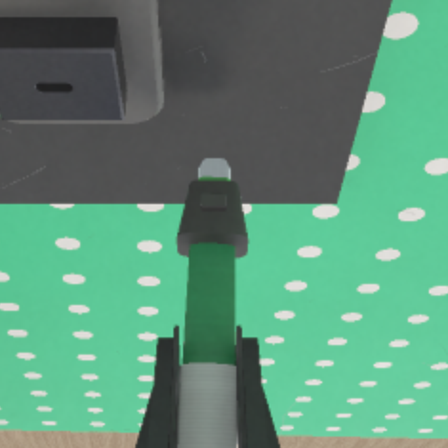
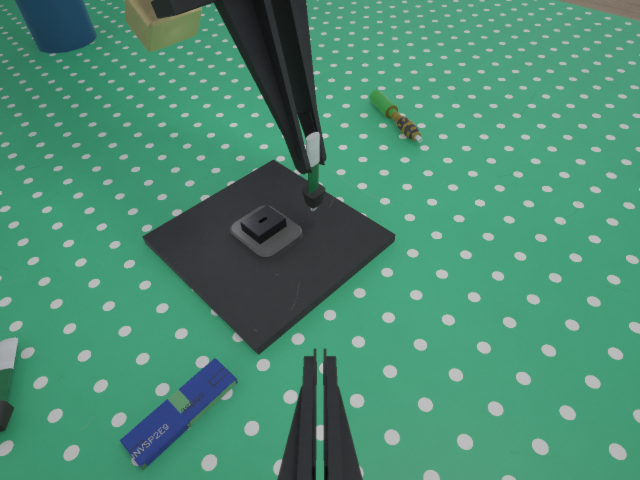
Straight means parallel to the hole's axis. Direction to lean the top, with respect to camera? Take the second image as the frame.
Away from the camera.
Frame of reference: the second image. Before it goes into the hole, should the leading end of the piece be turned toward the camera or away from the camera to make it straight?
toward
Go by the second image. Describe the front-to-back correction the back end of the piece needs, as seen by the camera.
Leaning away from the camera
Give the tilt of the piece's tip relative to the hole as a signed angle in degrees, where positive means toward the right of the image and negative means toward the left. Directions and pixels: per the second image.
-2°
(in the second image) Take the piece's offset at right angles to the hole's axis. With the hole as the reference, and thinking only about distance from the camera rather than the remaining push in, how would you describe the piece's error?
Further from the camera than the target
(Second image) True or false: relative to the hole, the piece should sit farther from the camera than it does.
False
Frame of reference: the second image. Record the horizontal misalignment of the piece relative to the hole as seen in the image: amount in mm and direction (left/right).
28.3 mm right
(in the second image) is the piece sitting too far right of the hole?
yes
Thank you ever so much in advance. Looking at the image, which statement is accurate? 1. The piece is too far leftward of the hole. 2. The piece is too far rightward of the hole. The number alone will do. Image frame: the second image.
2
